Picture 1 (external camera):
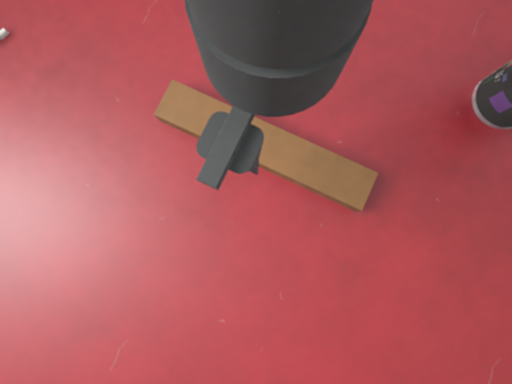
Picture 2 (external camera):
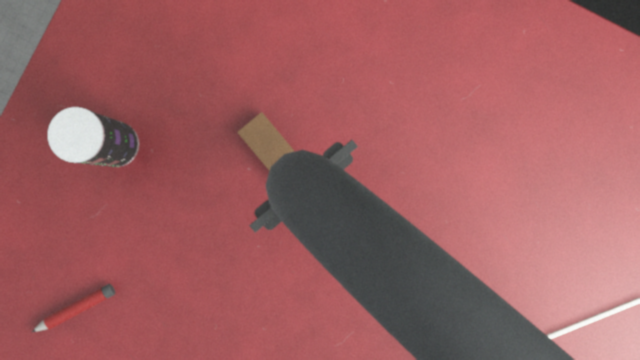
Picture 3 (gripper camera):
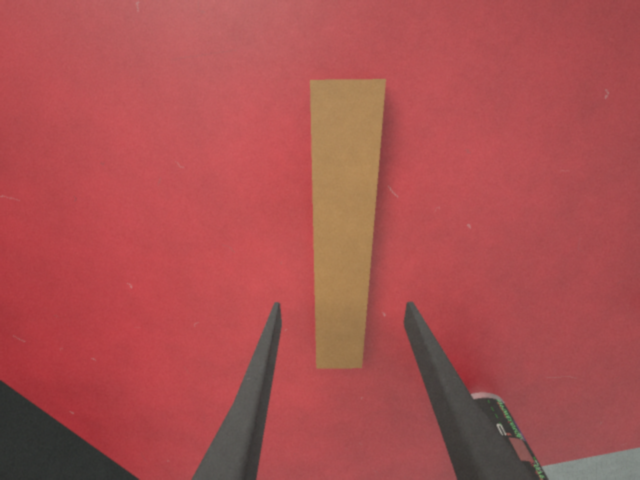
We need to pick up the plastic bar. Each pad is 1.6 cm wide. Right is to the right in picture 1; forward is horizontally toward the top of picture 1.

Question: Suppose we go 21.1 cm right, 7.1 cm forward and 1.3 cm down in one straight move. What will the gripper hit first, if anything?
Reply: The can
